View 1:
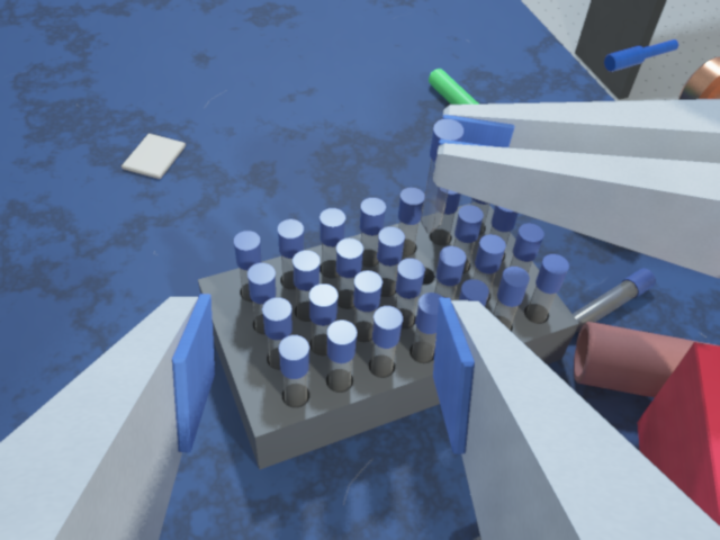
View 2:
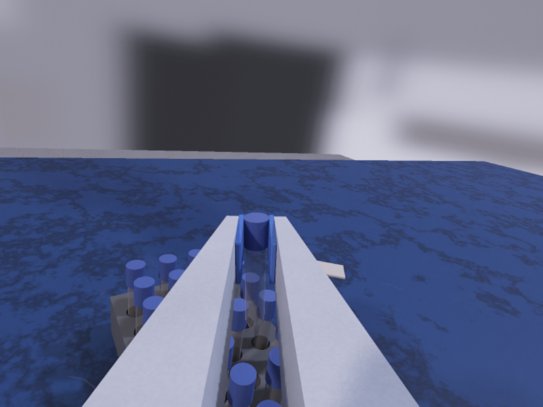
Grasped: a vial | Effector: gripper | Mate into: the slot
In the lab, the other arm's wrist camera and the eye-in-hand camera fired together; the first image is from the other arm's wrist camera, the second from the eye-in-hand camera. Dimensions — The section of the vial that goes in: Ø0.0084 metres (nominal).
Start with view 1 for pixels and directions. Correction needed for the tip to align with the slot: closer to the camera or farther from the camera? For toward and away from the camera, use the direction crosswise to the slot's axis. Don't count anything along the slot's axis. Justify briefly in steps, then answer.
View 1: tip at [428, 231], slot at [422, 275]
View 2: tip at [254, 331], slot at [249, 380]
Let g be the gap along the axis, d the offset away from view 1's camera, and s the offset to the right in view 1
s ≈ -0.8 mm
In view 1 it looks 17.8 mm out along the axis: 0.65 g + 0.76 d = 17.8
In view 2 it looks -1.3 mm across the axis (right is positive): 1.0 d + 0.08 s = -1.3
Solving: g = 28.8 mm, d = -1.2 mm
=> Farther
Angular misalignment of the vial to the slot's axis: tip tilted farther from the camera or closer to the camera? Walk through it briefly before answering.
If it were straight, the vial would be seen about 44° from end-on
It's seen about 38° from end-on
Its back end leans 44 - 38 = 6° closer to the camera, so its tip points farther from the camera
=> Farther
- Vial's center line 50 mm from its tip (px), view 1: [446, 143]
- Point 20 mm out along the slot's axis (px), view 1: [428, 244]
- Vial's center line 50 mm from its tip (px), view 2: [256, 232]
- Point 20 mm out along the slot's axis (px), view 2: [254, 348]
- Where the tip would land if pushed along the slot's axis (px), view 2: [247, 378]
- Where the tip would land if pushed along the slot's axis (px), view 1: [420, 277]
